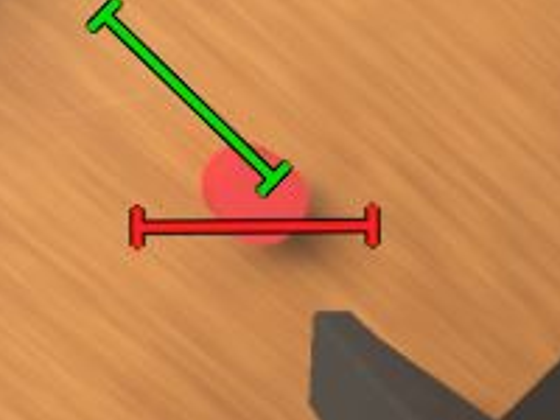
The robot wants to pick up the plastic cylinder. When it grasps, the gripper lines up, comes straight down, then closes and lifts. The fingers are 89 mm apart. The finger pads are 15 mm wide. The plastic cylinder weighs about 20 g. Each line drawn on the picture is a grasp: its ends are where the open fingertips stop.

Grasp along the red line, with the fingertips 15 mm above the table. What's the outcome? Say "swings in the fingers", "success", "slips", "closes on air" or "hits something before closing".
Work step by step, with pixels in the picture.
Open fingertips: (137, 227) and (372, 225)
Way in: clear.
The fingers overlap it by 10 mm from their tips.
Width at the pads: 31 mm
Once gripped, the pads press on it about 20° from head-on.
Weight: about 20 g
Center of mass: (252, 192), 12 mm horizontally from the middle of where it's gripped
The pads can hold that.
Answer: success
